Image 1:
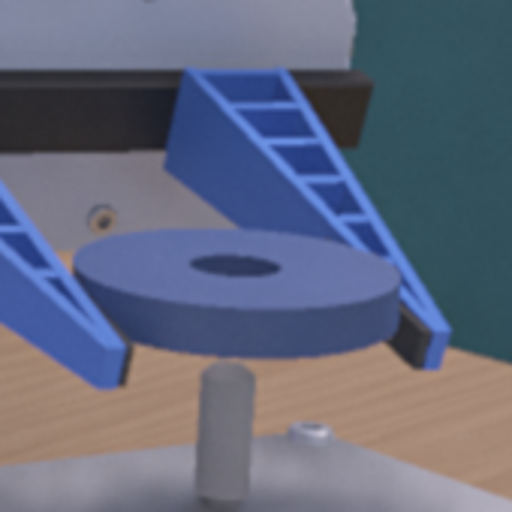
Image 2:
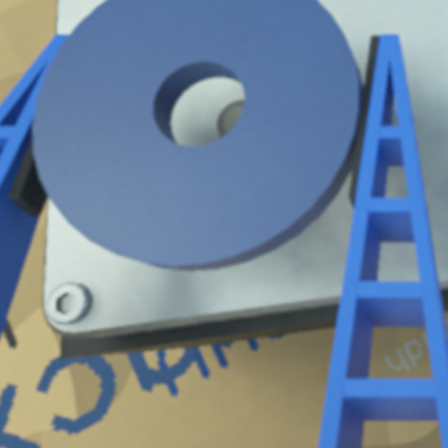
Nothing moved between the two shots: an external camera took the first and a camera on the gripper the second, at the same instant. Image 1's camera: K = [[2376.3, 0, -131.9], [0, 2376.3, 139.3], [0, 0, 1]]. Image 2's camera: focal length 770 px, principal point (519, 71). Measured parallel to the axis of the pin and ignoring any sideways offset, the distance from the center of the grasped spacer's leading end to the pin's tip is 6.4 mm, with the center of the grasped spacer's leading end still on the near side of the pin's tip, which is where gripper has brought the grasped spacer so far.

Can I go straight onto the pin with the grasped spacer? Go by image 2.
Not yet. Tilt the grasped spacer's tail end 3° left and 3° down in the image, pivoting on its leading end. Then push it straight on.
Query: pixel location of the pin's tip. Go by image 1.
(229, 363)
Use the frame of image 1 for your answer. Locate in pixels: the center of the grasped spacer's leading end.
(232, 314)
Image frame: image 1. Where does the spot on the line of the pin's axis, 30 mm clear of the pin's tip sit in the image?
(243, 137)
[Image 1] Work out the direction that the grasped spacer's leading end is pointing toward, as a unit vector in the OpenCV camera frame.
[-0.02, 0.98, 0.19]
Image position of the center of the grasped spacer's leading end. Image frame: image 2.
(214, 117)
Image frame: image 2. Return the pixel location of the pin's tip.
(237, 120)
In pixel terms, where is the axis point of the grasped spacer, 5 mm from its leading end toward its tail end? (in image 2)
(202, 106)
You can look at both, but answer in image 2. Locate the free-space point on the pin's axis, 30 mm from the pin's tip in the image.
(144, 56)
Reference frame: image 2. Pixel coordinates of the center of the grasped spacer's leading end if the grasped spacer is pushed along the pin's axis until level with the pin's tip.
(230, 127)
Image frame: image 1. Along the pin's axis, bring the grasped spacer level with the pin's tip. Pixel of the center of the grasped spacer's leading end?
(229, 361)
